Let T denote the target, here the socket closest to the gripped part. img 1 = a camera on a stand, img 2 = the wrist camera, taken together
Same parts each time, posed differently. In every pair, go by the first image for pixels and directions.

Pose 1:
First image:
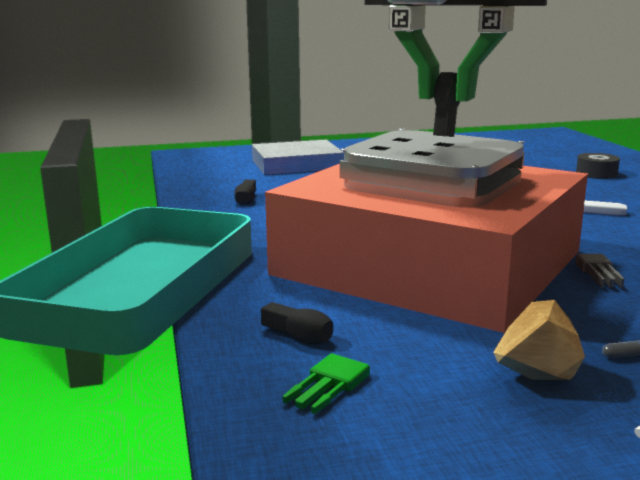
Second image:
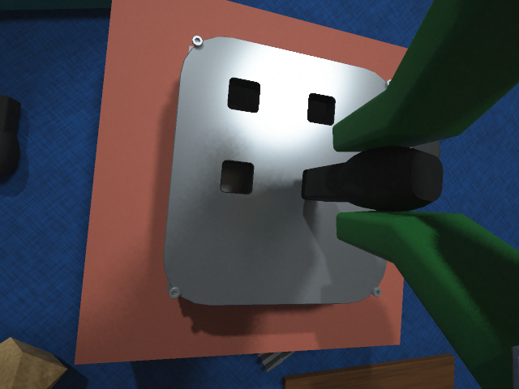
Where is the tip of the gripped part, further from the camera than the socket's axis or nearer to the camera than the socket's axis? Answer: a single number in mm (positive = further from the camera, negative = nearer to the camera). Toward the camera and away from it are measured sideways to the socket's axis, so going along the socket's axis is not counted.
-2.7
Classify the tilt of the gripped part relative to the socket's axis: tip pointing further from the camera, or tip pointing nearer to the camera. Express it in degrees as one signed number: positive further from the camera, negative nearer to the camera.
-10.6
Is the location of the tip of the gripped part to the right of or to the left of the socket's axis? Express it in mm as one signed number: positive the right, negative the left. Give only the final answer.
-0.5
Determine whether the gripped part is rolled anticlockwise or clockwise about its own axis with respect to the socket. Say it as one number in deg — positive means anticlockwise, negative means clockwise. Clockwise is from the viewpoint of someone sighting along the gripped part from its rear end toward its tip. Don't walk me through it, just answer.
-3.7
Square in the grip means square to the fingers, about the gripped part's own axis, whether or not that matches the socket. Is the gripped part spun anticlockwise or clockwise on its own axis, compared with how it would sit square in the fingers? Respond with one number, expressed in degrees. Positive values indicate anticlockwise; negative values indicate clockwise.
-10.6
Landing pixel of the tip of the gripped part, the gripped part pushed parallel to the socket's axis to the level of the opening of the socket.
[443, 145]
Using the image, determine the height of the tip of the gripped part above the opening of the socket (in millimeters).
6.7 mm

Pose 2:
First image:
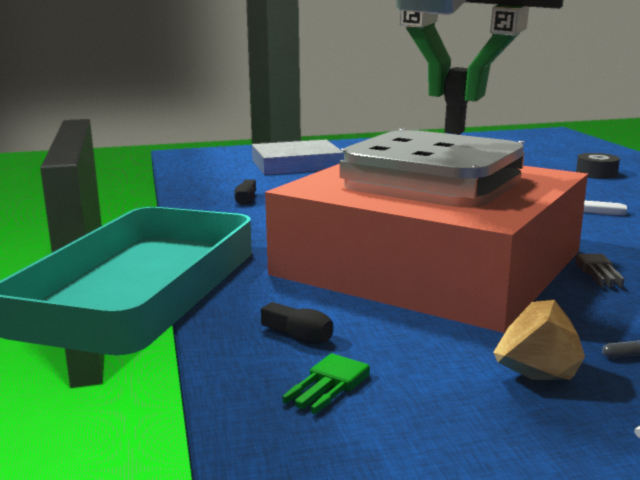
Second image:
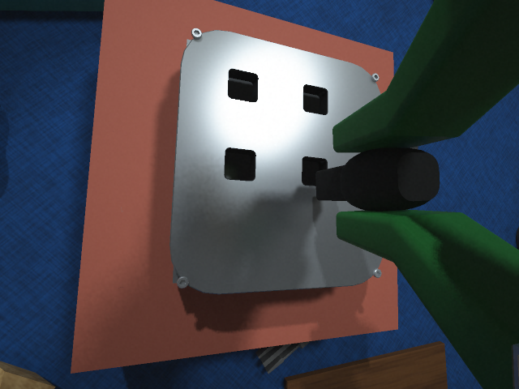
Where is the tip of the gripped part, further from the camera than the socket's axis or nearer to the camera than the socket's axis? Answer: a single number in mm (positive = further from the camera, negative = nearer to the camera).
-2.2
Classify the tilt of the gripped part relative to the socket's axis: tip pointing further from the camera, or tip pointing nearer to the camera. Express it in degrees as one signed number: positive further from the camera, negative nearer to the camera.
5.6
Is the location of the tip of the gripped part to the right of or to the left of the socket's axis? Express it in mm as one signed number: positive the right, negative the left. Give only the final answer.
7.1
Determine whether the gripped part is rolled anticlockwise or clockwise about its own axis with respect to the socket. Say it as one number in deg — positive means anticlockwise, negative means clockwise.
5.1
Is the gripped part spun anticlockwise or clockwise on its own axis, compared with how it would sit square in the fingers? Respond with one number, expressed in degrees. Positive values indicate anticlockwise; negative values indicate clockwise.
0.0
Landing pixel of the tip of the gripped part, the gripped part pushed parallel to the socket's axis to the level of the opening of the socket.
[453, 145]
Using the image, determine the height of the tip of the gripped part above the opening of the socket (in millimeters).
9.9 mm

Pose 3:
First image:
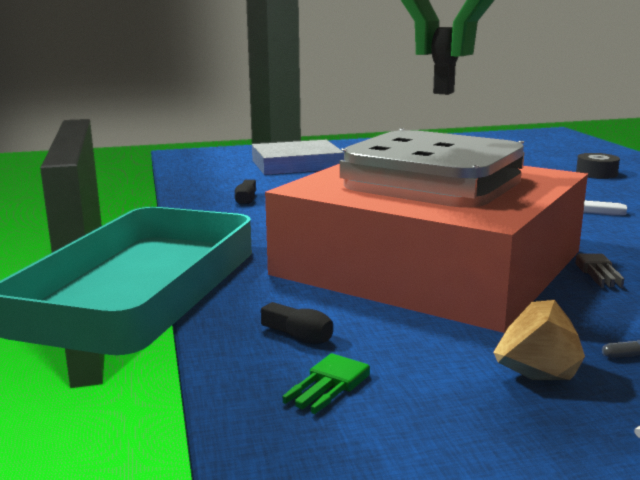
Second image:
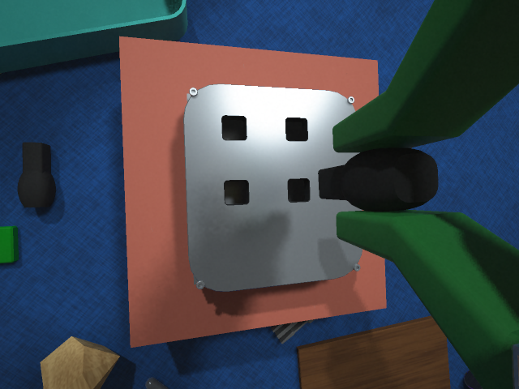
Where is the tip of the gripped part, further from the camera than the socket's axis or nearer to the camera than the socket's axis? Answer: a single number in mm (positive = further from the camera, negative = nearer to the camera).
0.6
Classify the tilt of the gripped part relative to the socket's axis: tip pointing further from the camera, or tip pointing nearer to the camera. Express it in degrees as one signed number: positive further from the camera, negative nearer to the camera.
2.1
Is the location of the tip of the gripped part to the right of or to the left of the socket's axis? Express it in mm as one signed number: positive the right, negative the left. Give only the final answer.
-1.9
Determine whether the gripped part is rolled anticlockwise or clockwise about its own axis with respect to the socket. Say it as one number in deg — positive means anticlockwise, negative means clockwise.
1.3
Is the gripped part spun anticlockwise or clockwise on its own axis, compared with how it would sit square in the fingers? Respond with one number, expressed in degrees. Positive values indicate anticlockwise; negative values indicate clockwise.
1.3
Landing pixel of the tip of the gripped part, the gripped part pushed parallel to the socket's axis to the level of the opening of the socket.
[441, 144]
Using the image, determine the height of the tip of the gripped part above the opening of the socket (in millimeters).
37.5 mm

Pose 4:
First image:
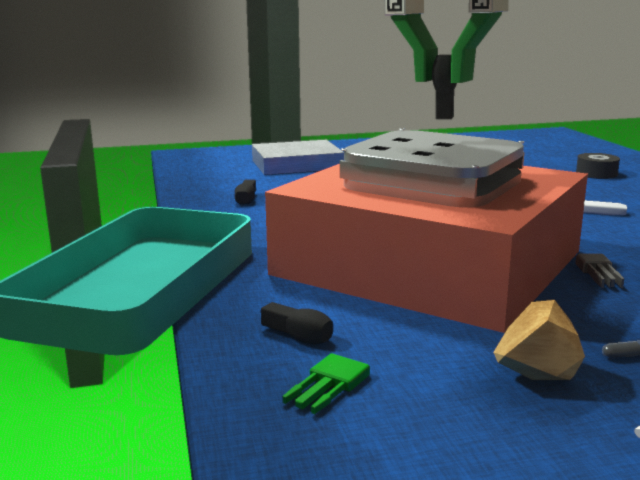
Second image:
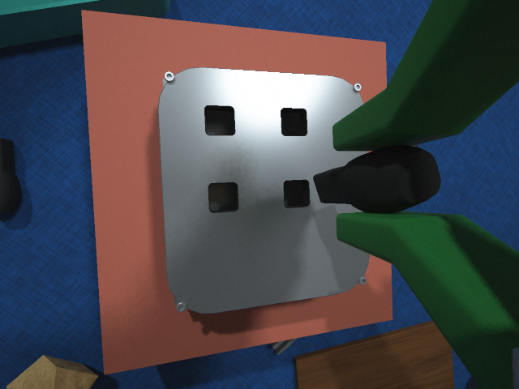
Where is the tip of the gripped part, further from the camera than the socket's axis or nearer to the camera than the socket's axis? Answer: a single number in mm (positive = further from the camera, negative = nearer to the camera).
7.9
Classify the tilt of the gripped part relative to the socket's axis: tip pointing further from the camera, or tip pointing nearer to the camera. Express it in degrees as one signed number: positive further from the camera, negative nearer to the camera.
-1.0
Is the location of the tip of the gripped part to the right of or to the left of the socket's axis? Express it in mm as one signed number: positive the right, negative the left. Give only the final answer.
-0.4
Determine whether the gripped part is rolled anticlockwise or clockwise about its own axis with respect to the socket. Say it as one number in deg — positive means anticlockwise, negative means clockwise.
16.0
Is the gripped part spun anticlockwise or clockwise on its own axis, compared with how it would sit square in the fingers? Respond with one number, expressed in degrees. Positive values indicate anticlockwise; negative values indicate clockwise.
16.7
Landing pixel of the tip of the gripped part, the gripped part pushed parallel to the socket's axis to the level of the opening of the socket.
[443, 142]
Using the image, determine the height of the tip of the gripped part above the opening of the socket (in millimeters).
18.0 mm
